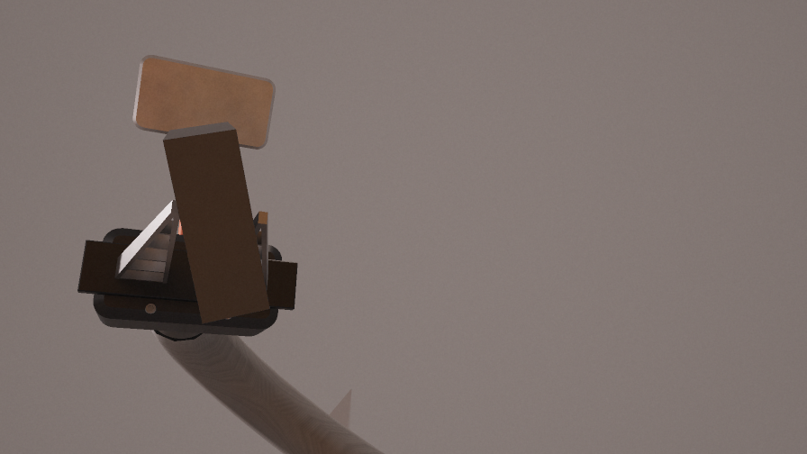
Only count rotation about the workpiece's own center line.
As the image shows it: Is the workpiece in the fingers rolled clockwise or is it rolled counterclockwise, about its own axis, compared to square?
counterclockwise
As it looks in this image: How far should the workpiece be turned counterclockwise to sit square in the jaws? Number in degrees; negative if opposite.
-19
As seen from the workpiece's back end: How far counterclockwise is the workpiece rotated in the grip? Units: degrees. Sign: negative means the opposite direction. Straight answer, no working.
-19
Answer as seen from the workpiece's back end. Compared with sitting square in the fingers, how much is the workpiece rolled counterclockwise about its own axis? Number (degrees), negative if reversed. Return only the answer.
-19
